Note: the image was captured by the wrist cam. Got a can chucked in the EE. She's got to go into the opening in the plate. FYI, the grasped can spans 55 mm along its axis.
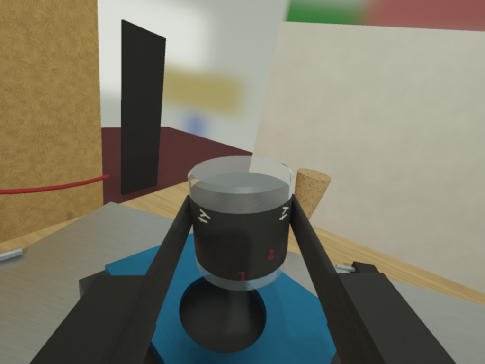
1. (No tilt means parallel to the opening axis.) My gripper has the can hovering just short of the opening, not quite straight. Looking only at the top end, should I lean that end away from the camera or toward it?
Away from the camera.
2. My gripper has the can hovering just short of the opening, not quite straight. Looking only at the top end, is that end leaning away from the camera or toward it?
Toward the camera.
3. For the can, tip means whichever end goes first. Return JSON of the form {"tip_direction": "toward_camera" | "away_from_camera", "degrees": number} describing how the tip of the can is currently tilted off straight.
{"tip_direction": "away_from_camera", "degrees": 2.7}
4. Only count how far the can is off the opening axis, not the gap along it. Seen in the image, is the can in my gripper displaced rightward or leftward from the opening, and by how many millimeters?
Rightward, 3.6 mm
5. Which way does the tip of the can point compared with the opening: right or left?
Right
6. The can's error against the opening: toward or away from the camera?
Away
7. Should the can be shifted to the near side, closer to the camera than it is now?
Yes
